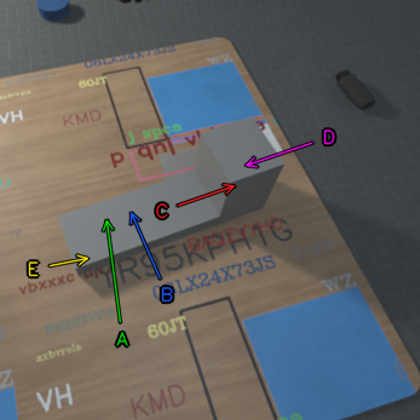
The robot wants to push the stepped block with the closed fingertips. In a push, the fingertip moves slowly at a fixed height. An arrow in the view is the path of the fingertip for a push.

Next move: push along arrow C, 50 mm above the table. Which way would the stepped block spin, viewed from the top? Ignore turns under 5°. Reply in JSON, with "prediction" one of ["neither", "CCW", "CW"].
{"prediction": "CCW"}

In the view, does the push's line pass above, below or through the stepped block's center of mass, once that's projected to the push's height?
Below it

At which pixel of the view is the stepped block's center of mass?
(195, 192)

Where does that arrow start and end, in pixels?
From (177, 205) to (233, 186)
